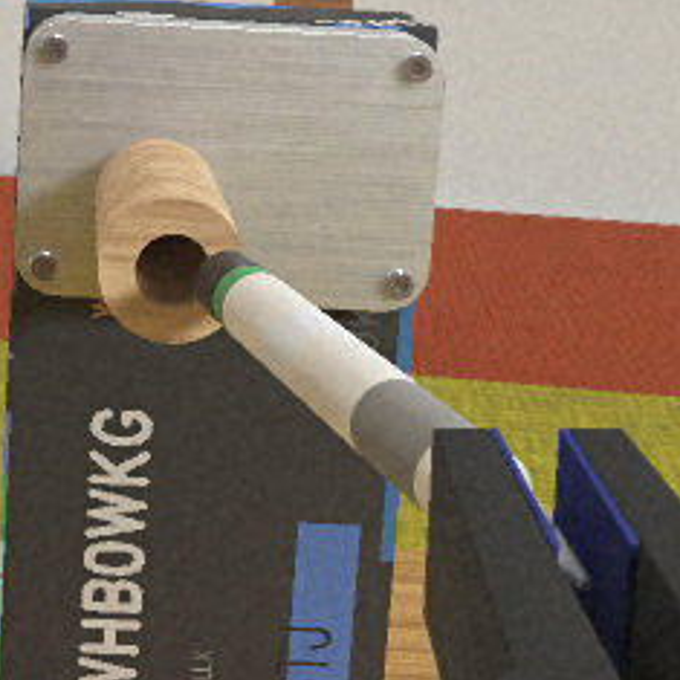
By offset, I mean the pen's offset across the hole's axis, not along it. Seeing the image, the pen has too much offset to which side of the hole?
The right
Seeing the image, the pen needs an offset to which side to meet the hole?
The left
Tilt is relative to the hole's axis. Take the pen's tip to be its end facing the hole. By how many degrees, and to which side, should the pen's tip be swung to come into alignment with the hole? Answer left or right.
11 degrees, right
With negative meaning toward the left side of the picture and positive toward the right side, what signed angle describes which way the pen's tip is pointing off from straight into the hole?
-11°
